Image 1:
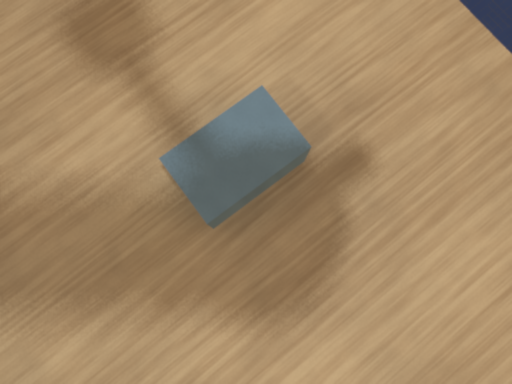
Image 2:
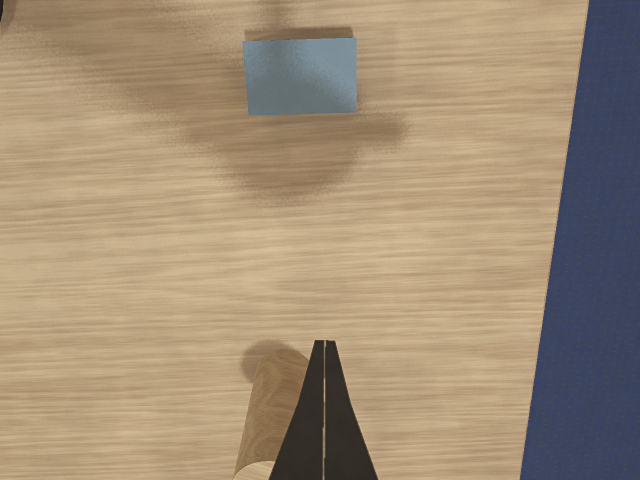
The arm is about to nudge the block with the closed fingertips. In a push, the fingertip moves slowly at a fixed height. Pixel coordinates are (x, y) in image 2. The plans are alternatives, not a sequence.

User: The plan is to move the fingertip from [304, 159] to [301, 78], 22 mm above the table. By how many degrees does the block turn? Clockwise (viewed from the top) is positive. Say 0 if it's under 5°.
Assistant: 0

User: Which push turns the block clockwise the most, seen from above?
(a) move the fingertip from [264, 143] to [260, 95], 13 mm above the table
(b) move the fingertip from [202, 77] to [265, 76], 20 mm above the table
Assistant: (a)

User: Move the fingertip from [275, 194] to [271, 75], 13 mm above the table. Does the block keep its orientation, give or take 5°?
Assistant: No

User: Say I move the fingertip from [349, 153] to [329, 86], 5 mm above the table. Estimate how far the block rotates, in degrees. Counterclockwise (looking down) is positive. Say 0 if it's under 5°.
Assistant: 14

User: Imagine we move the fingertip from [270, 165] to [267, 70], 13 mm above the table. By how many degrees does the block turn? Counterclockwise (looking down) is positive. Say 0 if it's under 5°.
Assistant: -31

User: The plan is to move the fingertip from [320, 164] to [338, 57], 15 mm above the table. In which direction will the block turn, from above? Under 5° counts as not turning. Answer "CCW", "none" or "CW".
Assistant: CCW

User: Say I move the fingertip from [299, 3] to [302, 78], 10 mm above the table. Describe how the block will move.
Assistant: It slides along with almost no turn.

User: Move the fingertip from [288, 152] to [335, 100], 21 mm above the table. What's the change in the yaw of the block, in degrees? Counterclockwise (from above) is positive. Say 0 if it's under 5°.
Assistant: 16

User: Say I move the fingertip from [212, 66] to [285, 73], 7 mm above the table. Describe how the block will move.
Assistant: It slides along with almost no turn.

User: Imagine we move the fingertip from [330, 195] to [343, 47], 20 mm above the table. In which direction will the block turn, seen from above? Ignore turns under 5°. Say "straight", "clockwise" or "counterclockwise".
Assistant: counterclockwise

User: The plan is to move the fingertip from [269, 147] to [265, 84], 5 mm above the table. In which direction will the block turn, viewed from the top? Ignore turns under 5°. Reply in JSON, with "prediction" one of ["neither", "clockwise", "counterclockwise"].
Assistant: {"prediction": "clockwise"}

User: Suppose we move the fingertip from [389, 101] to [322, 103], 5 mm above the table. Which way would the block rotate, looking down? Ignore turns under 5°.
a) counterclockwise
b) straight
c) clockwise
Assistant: c
